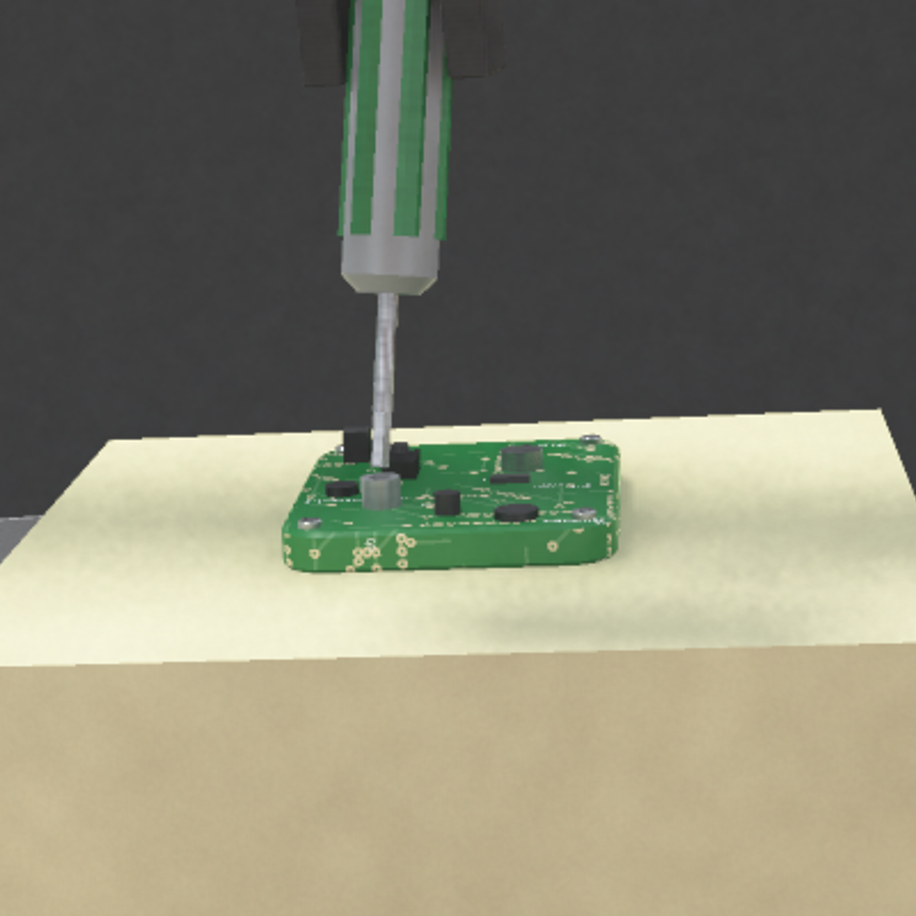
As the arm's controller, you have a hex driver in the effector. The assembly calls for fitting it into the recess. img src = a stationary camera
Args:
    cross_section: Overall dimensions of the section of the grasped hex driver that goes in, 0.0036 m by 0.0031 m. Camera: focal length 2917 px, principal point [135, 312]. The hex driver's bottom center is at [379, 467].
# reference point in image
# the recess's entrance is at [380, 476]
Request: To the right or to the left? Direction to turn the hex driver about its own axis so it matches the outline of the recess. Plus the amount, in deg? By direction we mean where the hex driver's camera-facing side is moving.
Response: Unclear from this view: somewhere between 2 deg left and 51 deg right. I'd look again from closer, or from another side.
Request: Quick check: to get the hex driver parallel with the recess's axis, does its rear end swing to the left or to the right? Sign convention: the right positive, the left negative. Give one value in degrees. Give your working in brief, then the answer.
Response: Bottom at [379, 467]
50 mm back along its center line: [393, 189]
If it were straight, that would be at [361, 191]
The difference has a component of 32.3 px to the right
At about 5.62 px/mm, that's 32.3 / 5.62 = 5.7 mm
Its rear end leans asin(5.7 / 50) = 7° that way, so its bottom points to the left
=> -7
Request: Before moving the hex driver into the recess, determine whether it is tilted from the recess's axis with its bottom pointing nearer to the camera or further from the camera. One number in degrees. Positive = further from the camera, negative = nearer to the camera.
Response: -11
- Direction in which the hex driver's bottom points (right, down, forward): [-0.05, 1.00, -0.02]
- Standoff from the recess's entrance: 1.6 mm
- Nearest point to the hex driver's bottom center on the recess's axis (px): [379, 468]
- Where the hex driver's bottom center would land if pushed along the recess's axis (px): [380, 476]
